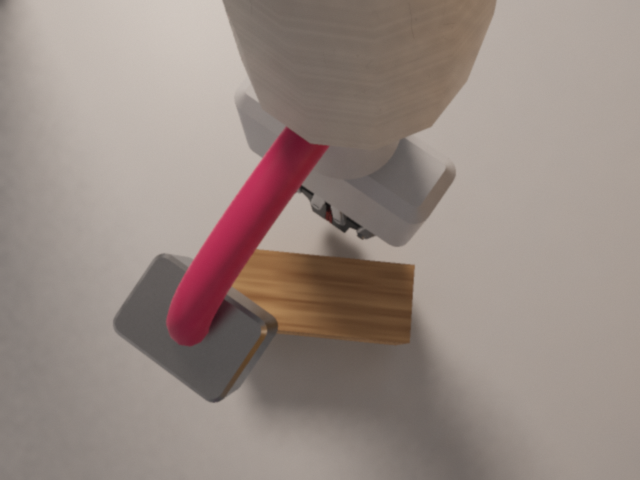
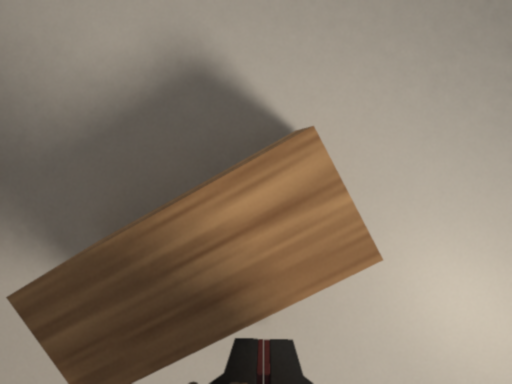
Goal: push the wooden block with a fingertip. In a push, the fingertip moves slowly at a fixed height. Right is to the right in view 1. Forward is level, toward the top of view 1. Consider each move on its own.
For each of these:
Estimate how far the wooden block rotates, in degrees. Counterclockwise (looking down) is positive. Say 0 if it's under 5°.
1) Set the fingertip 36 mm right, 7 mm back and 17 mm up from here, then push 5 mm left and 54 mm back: -27
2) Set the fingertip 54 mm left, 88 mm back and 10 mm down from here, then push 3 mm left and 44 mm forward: -25
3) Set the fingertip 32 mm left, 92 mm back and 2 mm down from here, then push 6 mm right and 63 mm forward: -30
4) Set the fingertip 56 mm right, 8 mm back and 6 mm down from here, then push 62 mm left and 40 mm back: -29
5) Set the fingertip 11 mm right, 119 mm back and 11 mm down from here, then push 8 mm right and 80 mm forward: 42
